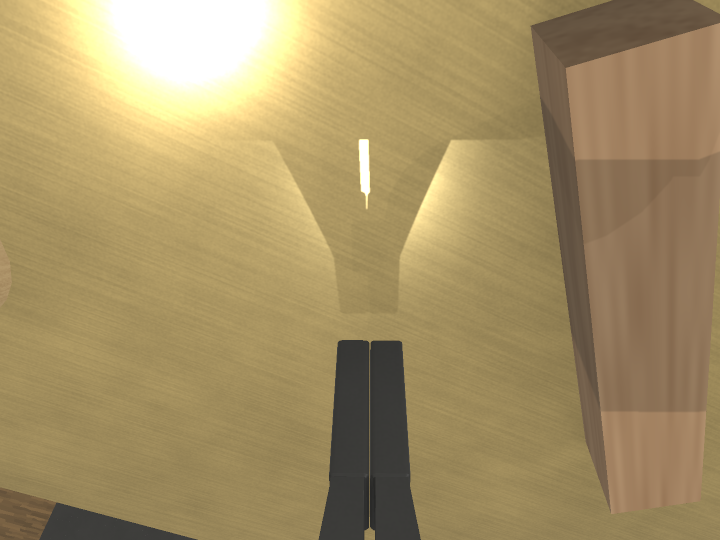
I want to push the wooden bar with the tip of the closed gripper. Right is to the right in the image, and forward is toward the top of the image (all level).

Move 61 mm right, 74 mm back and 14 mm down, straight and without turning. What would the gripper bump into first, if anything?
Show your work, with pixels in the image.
Path of the gripper's tip: (369, 368) to (541, 487)
Height above the table: 22 mm to 8 mm
Nothing is in the way.
Answer: Nothing
